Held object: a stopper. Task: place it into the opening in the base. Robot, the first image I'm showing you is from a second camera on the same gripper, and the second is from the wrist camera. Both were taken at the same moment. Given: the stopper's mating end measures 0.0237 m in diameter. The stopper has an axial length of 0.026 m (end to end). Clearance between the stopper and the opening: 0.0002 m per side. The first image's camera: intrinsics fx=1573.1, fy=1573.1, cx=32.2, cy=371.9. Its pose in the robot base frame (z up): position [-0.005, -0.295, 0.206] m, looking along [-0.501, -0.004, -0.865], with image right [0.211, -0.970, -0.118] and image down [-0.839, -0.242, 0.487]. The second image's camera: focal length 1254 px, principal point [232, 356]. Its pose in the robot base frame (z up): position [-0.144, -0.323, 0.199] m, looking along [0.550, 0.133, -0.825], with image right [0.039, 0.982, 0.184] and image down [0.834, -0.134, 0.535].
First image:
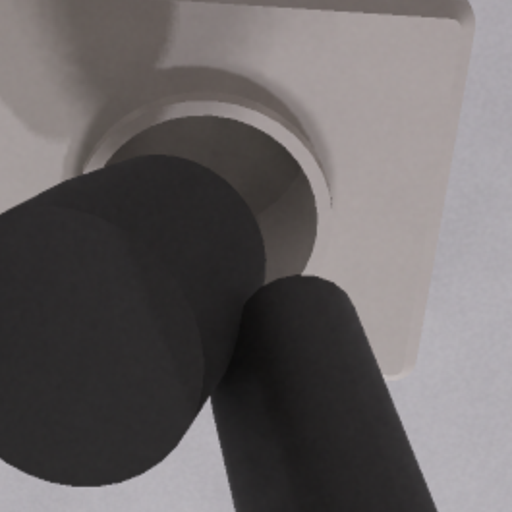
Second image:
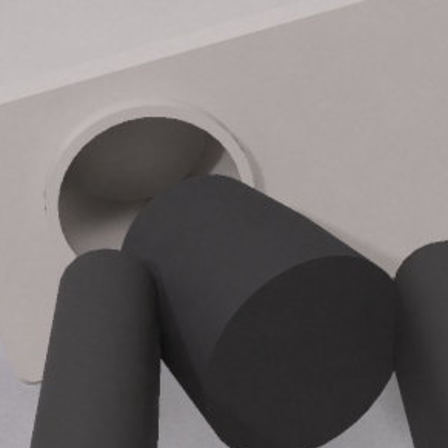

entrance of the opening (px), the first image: [201, 224]
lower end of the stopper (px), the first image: [164, 256]
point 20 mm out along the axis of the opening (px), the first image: [195, 310]
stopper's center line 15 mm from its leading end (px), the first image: [109, 306]
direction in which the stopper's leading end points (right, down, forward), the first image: [0.40, -0.36, 0.84]
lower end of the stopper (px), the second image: [195, 252]
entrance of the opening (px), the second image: [151, 204]
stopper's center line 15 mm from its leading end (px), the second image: [255, 310]
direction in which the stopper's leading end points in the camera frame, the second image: [-0.47, -0.50, 0.73]
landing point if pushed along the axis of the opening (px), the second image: [180, 208]
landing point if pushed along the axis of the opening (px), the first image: [169, 207]
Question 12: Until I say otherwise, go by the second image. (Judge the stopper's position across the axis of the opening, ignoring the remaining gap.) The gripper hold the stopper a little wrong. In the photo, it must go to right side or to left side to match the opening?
Left side
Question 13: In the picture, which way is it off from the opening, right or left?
right
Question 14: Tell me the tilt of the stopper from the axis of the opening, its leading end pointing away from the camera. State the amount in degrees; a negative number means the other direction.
-6
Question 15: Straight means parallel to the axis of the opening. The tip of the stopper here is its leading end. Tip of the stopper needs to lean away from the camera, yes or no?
Yes
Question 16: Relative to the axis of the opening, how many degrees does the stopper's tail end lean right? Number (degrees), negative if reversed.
17
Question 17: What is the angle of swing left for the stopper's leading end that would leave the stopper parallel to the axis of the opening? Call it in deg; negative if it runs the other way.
-17
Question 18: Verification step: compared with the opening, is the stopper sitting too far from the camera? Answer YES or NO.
YES
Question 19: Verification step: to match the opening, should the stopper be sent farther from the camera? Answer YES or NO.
NO
